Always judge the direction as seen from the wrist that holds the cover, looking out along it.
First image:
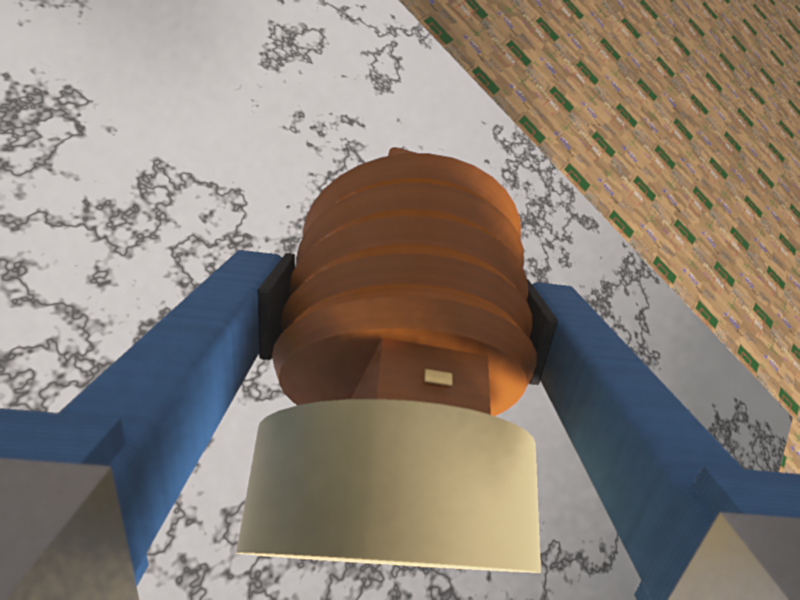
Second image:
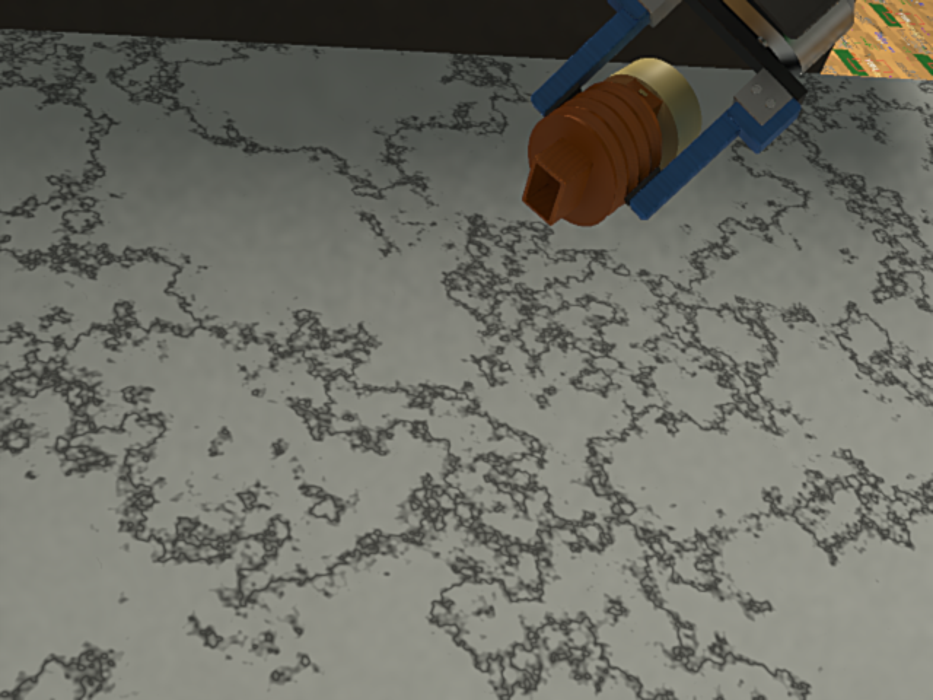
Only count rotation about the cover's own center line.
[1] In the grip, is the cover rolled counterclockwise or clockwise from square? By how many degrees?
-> 9 degrees clockwise
